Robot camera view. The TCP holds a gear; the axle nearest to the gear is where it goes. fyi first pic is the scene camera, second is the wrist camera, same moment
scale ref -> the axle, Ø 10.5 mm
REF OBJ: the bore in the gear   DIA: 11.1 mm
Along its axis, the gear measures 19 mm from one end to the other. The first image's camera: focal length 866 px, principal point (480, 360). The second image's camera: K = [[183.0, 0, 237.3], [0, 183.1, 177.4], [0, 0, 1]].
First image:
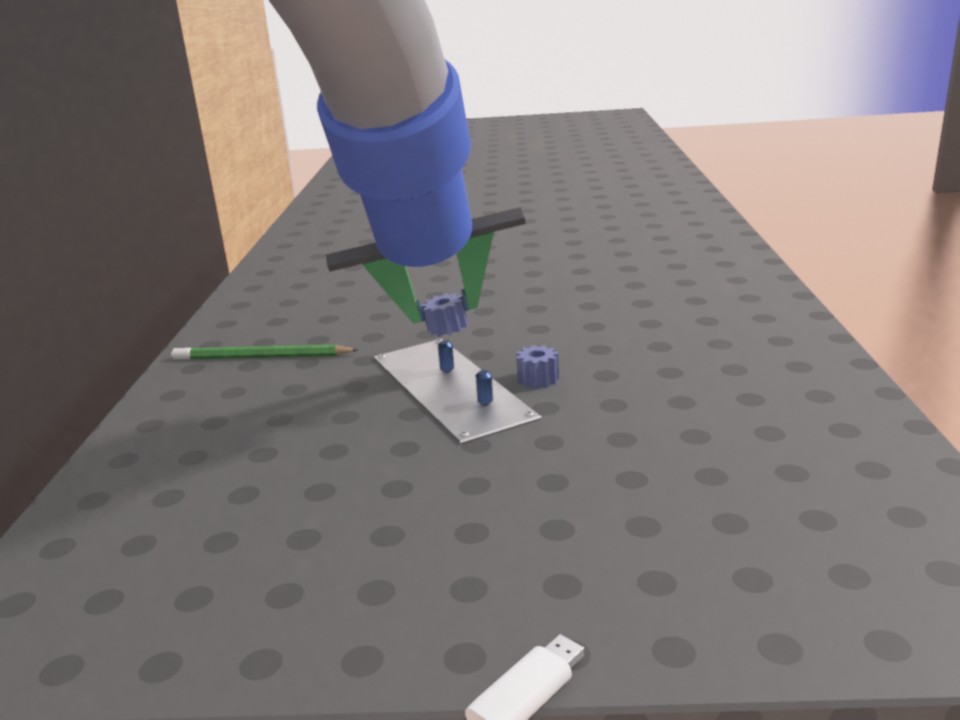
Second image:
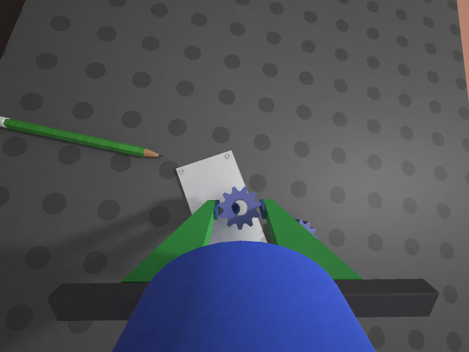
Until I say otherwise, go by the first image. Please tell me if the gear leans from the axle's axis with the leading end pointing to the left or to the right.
right
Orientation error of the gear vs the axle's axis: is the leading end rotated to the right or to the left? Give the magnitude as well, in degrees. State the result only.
9° right
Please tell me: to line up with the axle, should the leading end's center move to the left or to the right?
left
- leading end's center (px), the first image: (448, 327)
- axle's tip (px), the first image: (444, 341)
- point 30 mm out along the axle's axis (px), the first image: (441, 300)
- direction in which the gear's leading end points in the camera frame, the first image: [0.21, 0.88, 0.42]
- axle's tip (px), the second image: (233, 208)
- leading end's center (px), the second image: (239, 207)
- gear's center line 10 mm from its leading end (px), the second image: (239, 207)
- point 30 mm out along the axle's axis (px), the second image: (239, 208)
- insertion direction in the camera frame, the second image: [-0.14, 0.17, 0.98]
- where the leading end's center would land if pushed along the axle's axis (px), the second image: (237, 207)
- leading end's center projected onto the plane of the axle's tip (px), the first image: (449, 340)
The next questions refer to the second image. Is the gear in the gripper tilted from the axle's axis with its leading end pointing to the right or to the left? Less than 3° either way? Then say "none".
right
